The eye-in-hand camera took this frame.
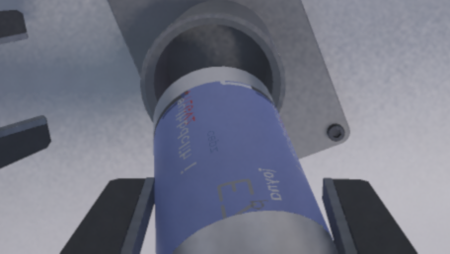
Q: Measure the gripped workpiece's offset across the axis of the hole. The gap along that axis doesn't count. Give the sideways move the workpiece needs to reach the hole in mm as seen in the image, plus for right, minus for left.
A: -1.6 mm

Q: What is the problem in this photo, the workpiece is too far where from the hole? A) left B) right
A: B

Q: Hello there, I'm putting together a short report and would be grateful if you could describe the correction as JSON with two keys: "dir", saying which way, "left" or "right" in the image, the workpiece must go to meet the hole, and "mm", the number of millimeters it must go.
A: {"dir": "left", "mm": 1.6}

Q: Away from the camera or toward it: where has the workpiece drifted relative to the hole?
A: Away from it

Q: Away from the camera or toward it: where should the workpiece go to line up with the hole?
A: Toward it

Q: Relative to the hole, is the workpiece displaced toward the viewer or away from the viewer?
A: Away from the viewer

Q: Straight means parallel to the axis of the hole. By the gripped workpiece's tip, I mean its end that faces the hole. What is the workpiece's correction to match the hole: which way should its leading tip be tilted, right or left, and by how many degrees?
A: Right, 14 degrees

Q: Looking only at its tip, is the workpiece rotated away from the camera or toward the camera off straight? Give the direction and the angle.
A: Toward the camera, 16°
